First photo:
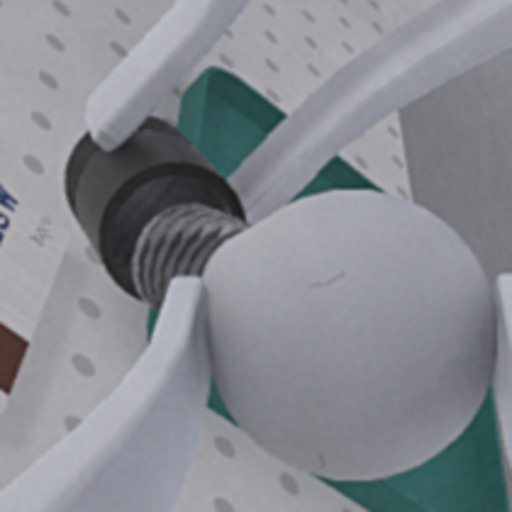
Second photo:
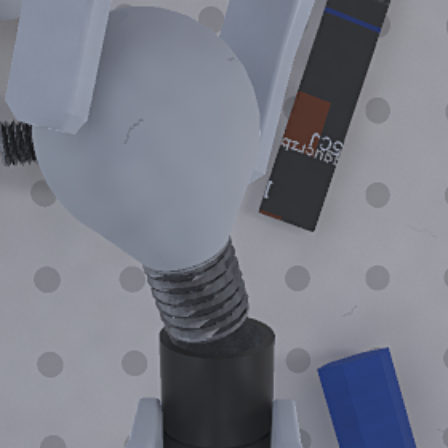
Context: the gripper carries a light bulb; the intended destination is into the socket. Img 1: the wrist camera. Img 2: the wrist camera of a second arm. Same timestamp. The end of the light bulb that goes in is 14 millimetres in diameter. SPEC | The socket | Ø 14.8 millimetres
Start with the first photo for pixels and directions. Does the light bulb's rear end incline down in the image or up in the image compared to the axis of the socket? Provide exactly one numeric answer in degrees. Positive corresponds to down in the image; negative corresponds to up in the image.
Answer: 0
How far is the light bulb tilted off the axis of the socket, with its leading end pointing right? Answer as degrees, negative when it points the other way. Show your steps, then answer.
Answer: Leading end at (179, 258)
30 mm back along its center line: (343, 331)
If it were straight, that would be at (250, 355)
The difference has a component of 100.0 px right
At about 9.41 px/mm, that's 100.0 / 9.41 = 10.6 mm
Its rear end leans asin(10.6 / 30) = 21° that way, so its leading end points left
Final answer: -21
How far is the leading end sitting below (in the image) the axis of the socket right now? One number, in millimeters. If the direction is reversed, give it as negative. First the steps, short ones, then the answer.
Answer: Leading end at (179, 258), socket at (174, 235)
Gap along the axis ≈ 2.4 mm
Pushed straight in, it lands at (174, 252)
Its miss has a component of 16.5 px down in the image
Scale that way ≈ 7.95 px/mm
Offset = 16.5 / 7.95 = 2.1 mm
Final answer: 2.1
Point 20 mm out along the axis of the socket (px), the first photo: (217, 293)
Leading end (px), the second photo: (207, 317)
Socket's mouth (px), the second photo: (217, 335)
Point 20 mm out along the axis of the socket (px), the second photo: (216, 207)
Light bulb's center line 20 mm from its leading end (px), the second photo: (171, 206)
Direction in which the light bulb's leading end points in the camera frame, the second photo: [0.22, 0.69, 0.69]
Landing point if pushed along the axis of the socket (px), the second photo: (207, 331)
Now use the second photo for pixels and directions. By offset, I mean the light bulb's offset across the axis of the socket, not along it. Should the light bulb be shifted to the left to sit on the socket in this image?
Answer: No
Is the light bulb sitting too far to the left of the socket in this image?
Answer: Yes
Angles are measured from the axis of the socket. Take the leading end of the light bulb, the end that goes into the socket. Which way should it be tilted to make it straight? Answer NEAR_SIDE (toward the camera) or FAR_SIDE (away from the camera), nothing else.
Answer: NEAR_SIDE
